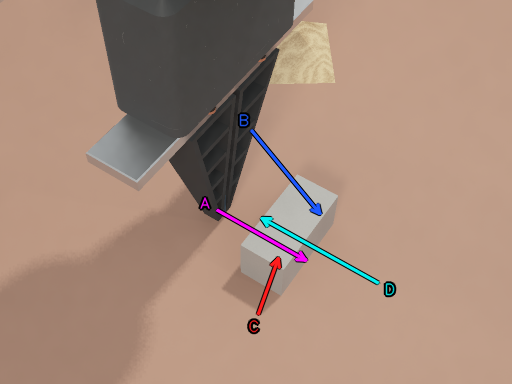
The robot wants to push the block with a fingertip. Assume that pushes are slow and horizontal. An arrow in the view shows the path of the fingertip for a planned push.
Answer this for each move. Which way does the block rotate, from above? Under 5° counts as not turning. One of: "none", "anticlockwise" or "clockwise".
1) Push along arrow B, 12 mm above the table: clockwise
